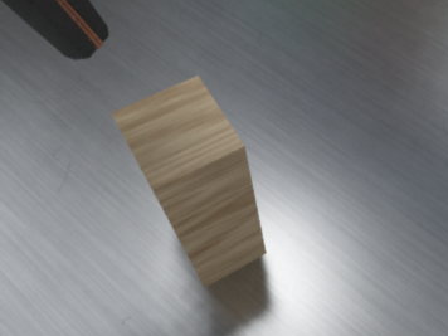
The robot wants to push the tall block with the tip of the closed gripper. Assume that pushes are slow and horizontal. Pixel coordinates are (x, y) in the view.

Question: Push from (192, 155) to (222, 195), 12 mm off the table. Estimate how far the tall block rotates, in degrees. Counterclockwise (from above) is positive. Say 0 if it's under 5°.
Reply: -11

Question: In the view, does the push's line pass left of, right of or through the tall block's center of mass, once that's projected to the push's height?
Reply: Right of it
